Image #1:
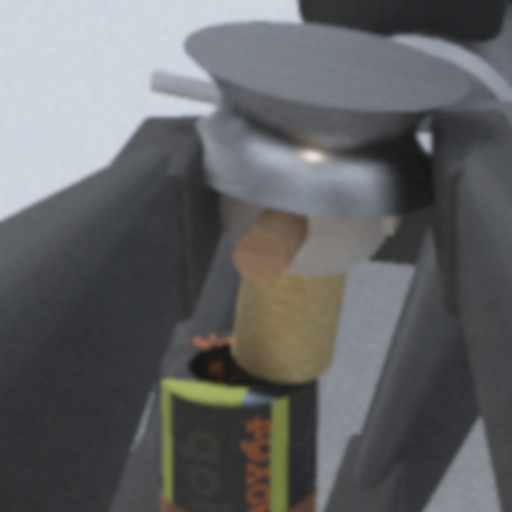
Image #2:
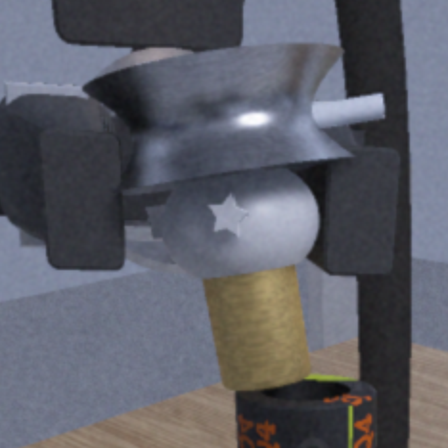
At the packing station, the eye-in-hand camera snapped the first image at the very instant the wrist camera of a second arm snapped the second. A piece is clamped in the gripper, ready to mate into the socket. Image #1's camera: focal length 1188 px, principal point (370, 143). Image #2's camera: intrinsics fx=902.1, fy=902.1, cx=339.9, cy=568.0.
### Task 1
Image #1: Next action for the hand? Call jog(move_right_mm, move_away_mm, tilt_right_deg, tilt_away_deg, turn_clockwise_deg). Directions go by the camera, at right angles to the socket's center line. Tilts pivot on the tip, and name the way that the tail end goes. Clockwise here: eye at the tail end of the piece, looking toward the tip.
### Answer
jog(-5.7, 1.0, -7, 5, 0)

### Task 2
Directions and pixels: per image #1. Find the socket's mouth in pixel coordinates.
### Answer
(239, 364)

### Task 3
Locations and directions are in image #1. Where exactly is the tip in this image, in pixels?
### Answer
(281, 356)

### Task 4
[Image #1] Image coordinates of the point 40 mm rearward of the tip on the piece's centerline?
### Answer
(325, 73)

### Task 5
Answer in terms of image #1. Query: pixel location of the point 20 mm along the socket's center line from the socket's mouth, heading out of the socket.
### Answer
(239, 223)

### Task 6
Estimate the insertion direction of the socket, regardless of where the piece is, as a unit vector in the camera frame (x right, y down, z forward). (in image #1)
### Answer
[-0.03, 0.96, 0.27]

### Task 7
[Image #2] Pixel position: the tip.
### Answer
(267, 380)

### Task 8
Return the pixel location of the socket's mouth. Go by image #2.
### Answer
(305, 389)

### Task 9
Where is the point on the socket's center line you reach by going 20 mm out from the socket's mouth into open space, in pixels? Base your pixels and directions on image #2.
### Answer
(303, 251)

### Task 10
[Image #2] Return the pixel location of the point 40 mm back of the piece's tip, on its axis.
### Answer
(216, 85)

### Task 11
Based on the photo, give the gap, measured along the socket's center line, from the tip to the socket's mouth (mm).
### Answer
2 mm

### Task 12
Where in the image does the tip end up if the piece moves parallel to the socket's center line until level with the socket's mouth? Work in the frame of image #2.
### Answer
(267, 390)

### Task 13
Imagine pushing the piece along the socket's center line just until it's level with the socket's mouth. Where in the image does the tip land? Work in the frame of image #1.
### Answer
(281, 366)
